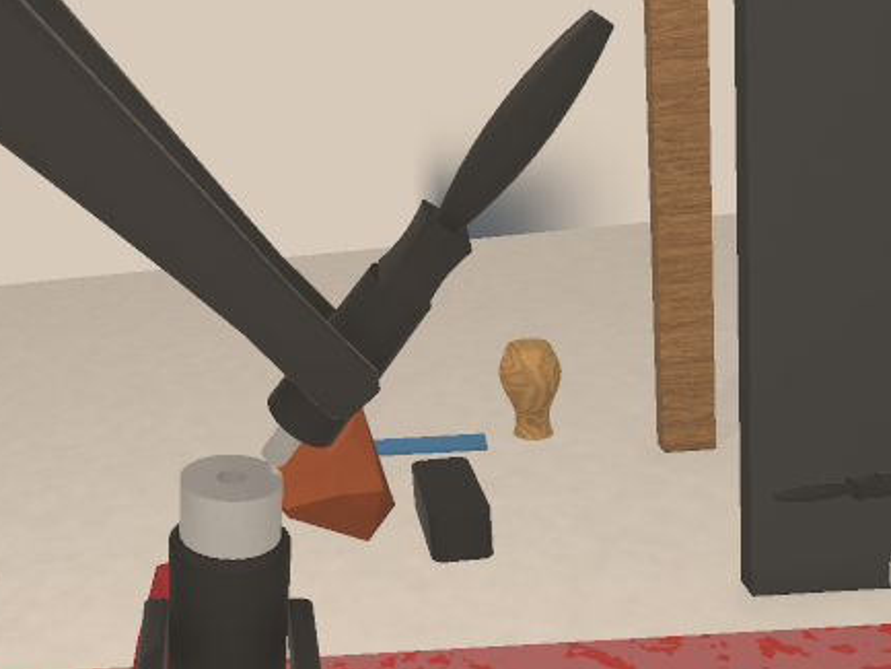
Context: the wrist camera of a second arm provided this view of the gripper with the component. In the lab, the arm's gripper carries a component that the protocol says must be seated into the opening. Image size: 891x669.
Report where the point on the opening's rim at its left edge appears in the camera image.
(216, 476)
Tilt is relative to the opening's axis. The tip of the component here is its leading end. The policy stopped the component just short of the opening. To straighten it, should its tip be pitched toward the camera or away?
Its tip should be pitched toward the camera.
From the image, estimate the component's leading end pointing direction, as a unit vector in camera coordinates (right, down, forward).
[-0.50, 0.76, 0.41]
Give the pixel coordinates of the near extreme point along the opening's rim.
(231, 483)
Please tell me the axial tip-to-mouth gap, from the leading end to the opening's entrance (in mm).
2.6
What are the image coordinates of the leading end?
(272, 457)
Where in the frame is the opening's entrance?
(231, 477)
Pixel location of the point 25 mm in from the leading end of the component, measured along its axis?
(371, 325)
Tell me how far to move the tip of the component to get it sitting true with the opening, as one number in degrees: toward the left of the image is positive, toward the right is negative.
-29°
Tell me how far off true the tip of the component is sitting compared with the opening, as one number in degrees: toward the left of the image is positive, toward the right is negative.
29°
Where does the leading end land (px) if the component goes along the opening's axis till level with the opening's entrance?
(272, 474)
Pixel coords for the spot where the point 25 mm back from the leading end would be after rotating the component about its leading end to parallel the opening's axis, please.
(278, 286)
